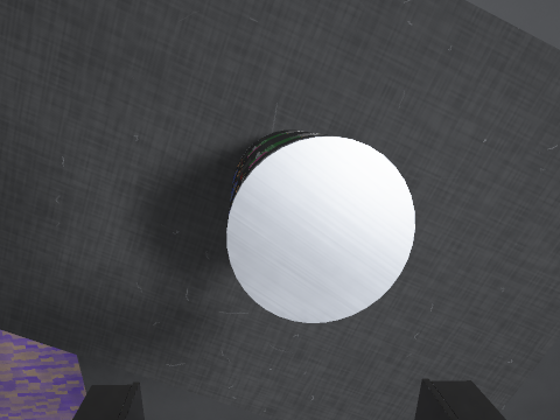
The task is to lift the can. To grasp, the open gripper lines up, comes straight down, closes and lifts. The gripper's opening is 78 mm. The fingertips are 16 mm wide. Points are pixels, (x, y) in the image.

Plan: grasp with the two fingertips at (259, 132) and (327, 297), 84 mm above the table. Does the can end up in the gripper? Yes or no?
Yes
